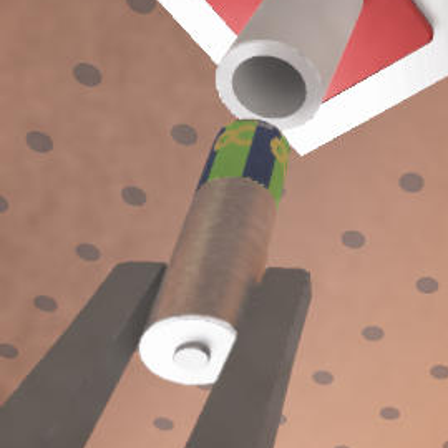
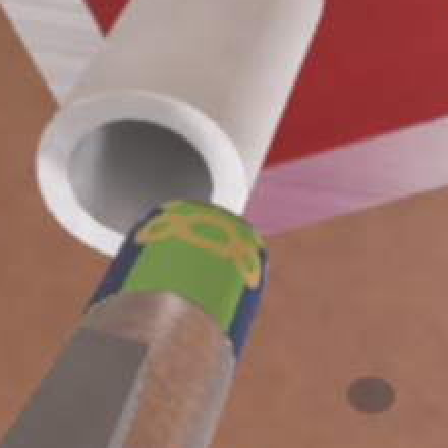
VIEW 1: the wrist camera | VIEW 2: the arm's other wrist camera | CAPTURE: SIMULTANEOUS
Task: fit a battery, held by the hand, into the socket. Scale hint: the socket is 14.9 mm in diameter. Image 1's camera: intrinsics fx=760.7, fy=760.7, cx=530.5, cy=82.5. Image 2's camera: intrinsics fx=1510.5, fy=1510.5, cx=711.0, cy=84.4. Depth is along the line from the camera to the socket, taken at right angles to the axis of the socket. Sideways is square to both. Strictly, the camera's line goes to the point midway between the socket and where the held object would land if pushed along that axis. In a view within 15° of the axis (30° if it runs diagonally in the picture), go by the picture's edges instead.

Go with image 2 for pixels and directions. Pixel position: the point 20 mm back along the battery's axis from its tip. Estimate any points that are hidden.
x=147, y=368
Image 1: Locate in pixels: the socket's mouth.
x=269, y=87
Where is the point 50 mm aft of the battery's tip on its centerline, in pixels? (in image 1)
x=193, y=352
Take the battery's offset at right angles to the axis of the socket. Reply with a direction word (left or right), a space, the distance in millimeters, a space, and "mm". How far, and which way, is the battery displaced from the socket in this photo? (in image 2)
right 8.4 mm
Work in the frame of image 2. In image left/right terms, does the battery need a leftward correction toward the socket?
Yes
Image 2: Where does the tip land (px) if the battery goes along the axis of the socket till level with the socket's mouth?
x=218, y=210
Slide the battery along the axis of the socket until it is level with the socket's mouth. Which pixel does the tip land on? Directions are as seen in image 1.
x=266, y=121
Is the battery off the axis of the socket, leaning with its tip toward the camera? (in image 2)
No
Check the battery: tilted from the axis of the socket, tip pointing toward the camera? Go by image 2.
No
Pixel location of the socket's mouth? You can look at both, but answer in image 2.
x=140, y=180
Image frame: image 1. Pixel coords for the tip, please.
x=252, y=148
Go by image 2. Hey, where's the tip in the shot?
x=196, y=262
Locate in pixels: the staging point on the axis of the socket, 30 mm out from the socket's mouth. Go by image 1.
x=219, y=177
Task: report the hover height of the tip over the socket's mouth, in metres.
0.0095 m
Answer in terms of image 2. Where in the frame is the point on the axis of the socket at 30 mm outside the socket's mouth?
x=46, y=362
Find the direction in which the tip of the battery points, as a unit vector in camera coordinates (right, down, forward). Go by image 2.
[-0.10, -0.36, 0.93]
